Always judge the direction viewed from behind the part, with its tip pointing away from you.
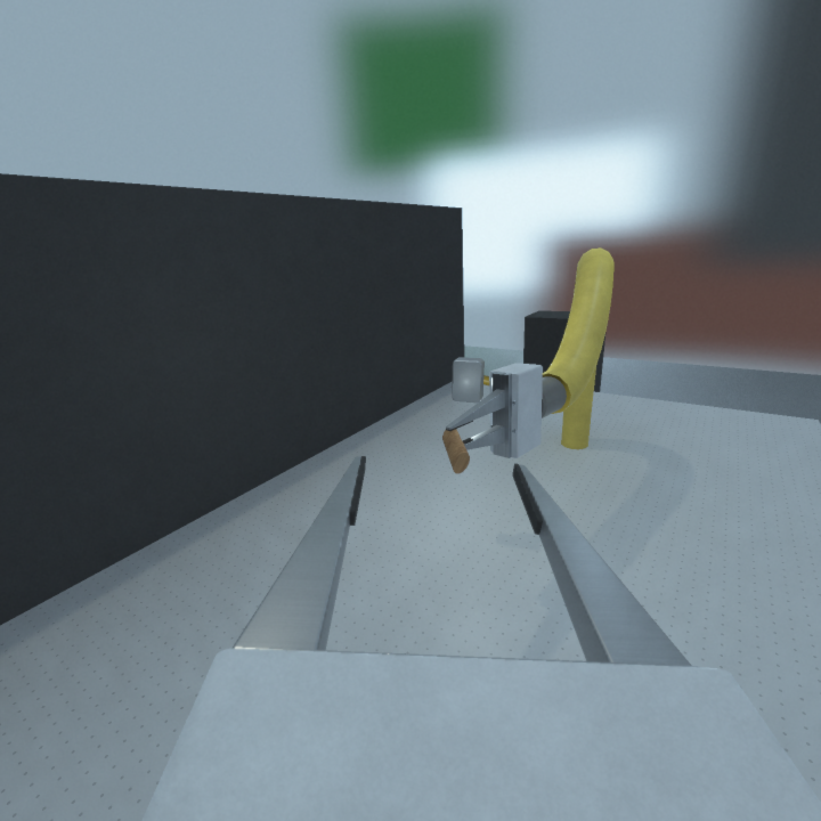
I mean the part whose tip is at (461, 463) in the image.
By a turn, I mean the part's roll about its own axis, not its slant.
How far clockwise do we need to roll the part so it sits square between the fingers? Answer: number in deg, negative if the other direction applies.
+29
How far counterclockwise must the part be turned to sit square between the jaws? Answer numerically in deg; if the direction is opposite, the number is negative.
-29
